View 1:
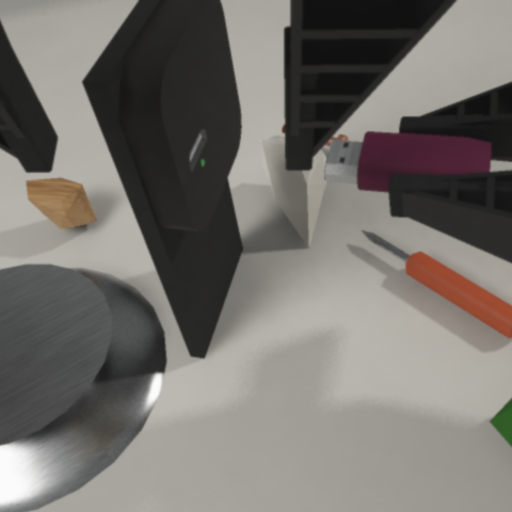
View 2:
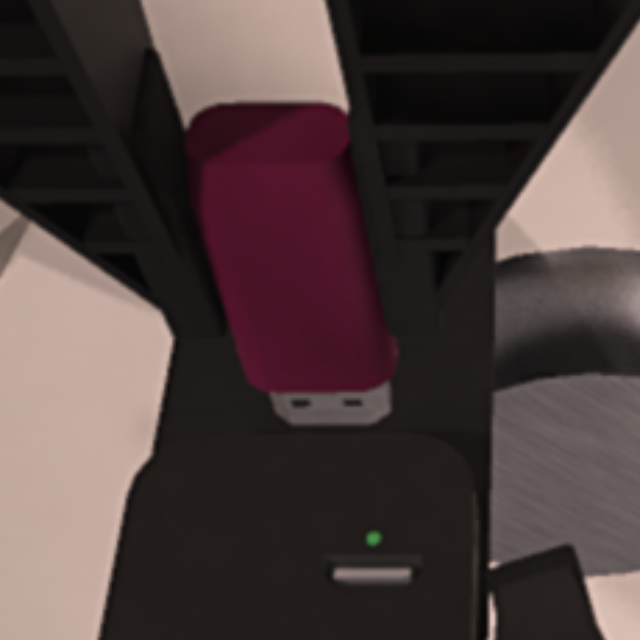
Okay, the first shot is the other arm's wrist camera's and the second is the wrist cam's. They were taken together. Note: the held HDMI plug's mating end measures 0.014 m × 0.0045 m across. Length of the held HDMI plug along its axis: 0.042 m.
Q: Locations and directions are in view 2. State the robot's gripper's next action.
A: It's lined up and straight, so push it straight in.
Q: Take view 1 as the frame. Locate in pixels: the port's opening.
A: (197, 148)
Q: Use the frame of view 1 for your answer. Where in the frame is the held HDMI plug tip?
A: (328, 157)
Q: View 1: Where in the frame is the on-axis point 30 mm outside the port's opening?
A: (300, 155)
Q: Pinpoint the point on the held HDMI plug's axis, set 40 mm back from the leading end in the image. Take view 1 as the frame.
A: (480, 169)
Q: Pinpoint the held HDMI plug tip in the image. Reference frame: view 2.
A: (333, 410)
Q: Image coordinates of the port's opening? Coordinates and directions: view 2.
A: (371, 570)
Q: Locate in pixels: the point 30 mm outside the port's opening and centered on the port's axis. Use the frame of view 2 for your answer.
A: (342, 448)
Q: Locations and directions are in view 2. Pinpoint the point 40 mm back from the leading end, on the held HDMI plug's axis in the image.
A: (271, 148)
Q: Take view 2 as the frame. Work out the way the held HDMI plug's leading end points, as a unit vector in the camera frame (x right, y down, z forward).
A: [0.00, 0.52, 0.86]
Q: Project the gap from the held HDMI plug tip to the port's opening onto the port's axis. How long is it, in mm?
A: 37.9 mm
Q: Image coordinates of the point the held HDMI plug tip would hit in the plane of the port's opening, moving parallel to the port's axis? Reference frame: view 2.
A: (371, 571)
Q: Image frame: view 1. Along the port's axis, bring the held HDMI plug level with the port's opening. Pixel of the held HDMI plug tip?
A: (197, 147)
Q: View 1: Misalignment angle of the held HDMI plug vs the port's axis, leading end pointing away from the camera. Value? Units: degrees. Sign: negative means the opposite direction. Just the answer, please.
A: 0
